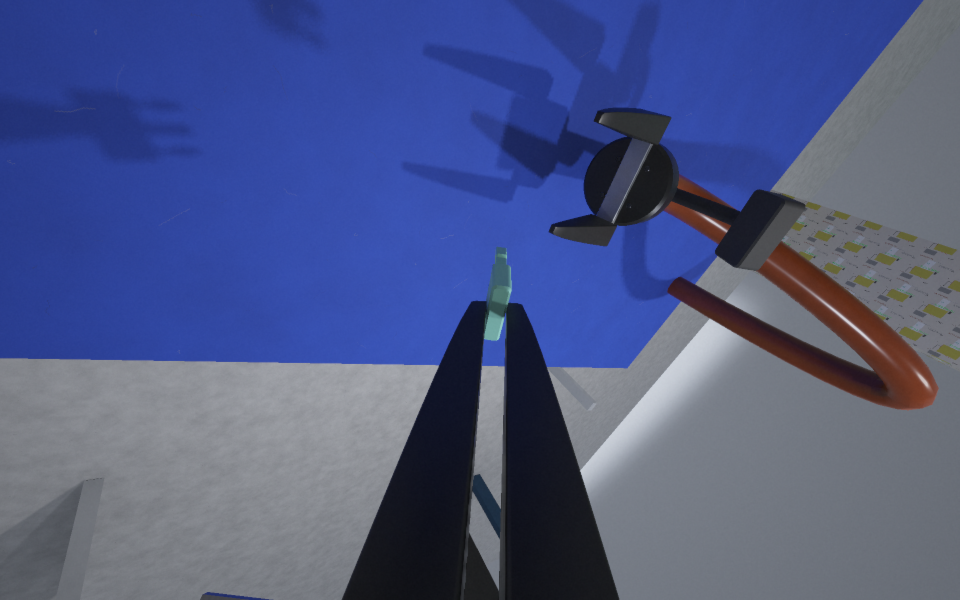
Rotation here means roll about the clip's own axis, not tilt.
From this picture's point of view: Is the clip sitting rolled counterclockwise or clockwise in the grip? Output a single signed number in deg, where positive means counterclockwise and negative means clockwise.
-7

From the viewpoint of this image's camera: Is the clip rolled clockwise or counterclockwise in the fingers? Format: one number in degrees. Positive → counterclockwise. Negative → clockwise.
-7

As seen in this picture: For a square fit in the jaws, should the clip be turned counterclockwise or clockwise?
counterclockwise

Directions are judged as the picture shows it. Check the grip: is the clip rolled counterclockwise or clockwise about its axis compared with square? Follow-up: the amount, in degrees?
clockwise, 7°
